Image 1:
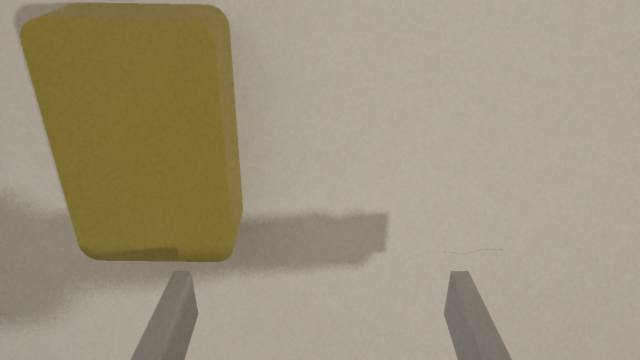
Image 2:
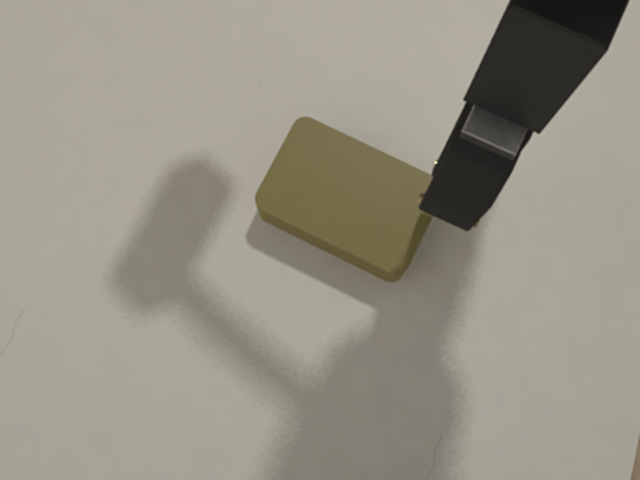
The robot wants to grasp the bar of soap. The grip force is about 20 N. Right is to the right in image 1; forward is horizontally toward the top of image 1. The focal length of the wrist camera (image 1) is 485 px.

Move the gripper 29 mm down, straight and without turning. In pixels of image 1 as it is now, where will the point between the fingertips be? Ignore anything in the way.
(320, 240)

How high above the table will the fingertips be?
8 mm

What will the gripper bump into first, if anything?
The bar of soap

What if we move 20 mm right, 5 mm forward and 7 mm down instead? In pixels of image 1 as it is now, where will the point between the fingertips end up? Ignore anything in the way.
(381, 266)

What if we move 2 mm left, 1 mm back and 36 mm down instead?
(316, 232)

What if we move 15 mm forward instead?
(321, 256)

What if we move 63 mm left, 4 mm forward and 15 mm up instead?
(107, 317)

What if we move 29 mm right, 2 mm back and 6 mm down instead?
(406, 285)

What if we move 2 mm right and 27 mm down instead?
(326, 242)
